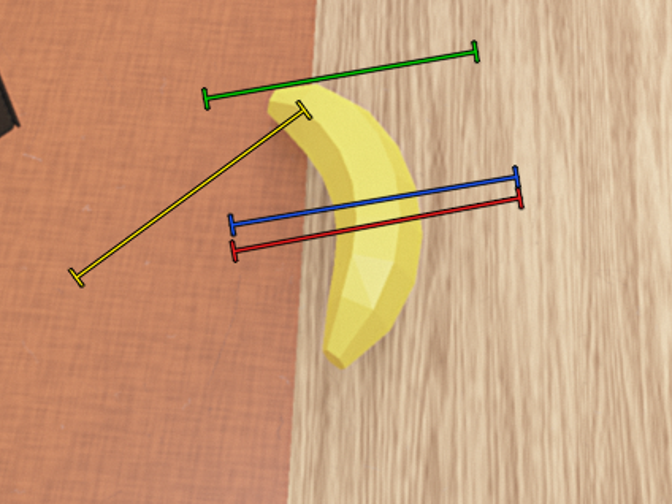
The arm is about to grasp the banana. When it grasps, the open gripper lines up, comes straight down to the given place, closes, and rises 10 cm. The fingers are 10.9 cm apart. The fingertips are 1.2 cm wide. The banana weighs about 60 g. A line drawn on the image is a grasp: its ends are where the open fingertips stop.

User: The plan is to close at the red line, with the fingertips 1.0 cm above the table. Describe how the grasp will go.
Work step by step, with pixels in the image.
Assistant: Open fingertips: (233, 251) and (519, 197)
Way in: clear.
The fingers overlap it by 1.8 cm from their tips.
Width at the pads: 3.2 cm
Once gripped, the pads press on it head-on.
Weight: about 60 g
Center of mass: (358, 202), 1.1 cm horizontally from the middle of where it's gripped
The pads can hold that.
Answer: It's held firmly, and lifts cleanly.
